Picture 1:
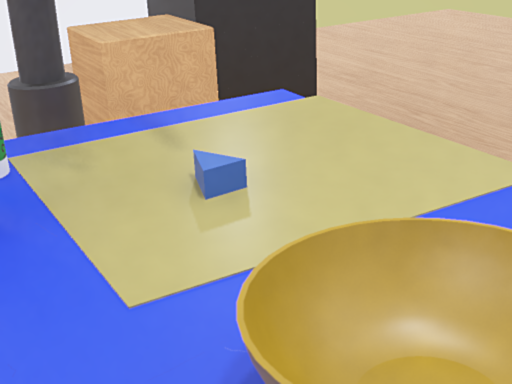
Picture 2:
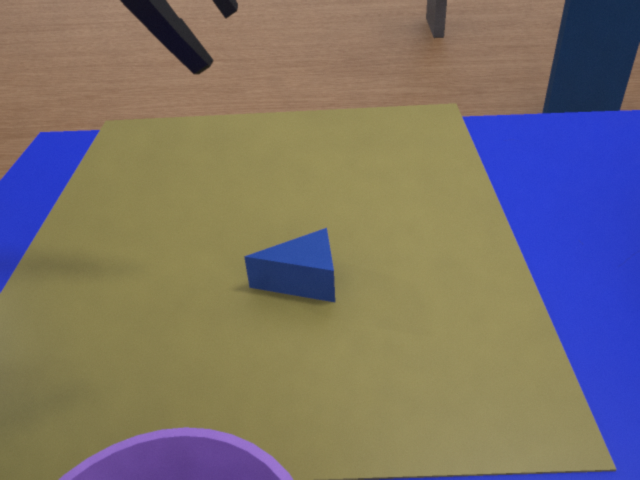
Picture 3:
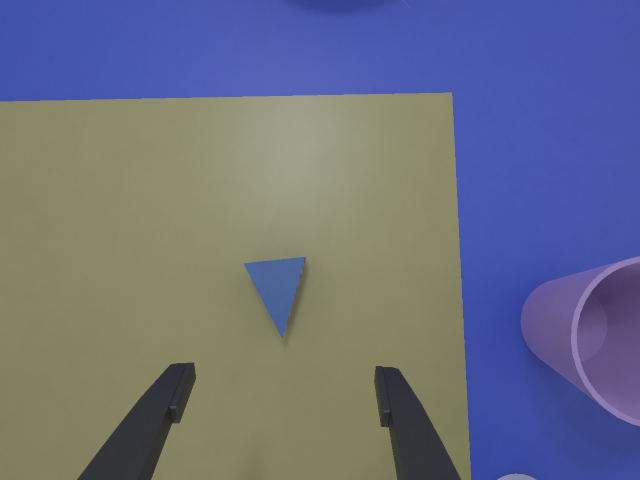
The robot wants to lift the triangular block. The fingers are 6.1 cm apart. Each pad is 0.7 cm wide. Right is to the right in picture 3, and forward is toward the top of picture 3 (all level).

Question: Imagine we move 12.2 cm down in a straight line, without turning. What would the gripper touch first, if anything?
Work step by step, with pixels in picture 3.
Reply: Path of the gripper's tip: (285, 371) to (299, 327)
Height above the table: 15.8 cm to 3.6 cm
Nothing is in the way.
Answer: Nothing
